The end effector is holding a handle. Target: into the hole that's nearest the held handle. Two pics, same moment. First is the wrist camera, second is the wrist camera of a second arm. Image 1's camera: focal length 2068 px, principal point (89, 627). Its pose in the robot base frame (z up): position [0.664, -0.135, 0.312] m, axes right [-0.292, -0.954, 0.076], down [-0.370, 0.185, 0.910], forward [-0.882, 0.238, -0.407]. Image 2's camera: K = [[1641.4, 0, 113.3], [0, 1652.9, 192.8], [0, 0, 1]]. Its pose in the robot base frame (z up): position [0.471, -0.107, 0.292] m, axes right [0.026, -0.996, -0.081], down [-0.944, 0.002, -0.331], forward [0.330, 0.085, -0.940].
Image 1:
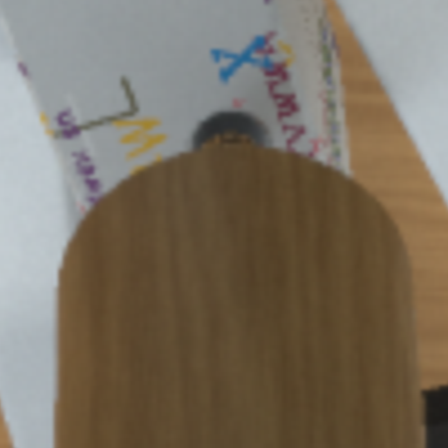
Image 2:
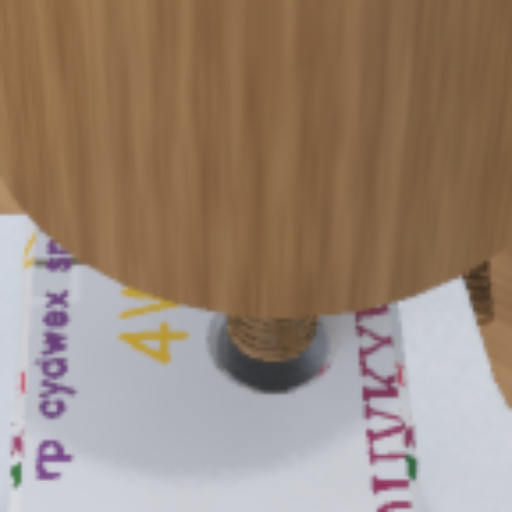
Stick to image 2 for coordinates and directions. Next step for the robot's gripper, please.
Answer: It's lined up and straight, so slide it straight in.
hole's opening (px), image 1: (229, 147)
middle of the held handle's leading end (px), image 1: (229, 156)
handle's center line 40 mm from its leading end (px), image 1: (237, 419)
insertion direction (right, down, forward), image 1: [0.03, -0.72, 0.70]
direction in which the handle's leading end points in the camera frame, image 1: [0.03, -0.72, 0.70]
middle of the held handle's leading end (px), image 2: (272, 325)
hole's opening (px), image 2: (272, 338)
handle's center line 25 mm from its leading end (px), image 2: (277, 47)
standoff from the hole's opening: 1.5 mm
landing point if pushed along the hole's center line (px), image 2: (271, 339)
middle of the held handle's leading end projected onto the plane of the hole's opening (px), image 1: (229, 148)
